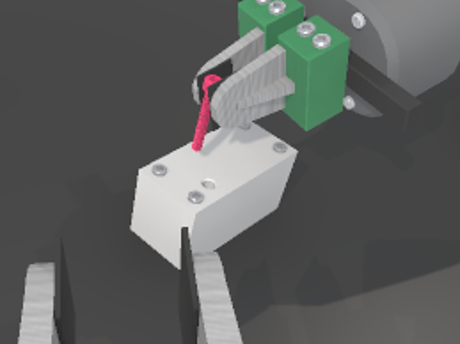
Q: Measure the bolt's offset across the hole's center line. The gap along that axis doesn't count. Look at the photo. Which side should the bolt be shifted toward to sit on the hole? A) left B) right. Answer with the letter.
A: B

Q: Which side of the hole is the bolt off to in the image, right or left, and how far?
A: Left, 7.7 mm

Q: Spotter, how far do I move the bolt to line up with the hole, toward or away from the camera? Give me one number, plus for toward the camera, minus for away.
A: +9.2 mm
